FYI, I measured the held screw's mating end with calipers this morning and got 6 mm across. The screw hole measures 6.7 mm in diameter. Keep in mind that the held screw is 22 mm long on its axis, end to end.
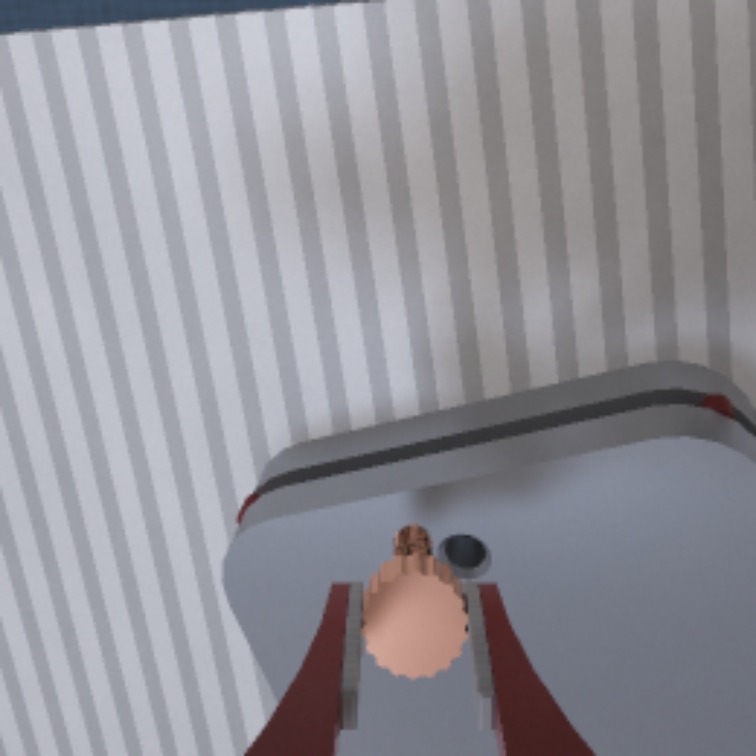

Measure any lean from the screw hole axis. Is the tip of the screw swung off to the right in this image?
No.
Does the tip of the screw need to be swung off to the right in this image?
Yes.
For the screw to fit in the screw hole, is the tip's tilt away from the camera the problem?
Yes
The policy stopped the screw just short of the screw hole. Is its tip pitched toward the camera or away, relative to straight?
Its tip is pitched away from the camera.
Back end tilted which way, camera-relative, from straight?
Toward the camera.
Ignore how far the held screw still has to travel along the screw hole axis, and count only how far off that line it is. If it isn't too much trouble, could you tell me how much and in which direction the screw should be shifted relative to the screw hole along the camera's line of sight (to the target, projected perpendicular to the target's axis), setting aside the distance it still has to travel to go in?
6 mm away from the camera
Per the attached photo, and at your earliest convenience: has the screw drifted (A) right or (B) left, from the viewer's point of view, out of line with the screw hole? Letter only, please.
B
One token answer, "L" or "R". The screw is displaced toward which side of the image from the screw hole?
L
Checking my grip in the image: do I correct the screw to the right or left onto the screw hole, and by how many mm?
Right, 8 mm
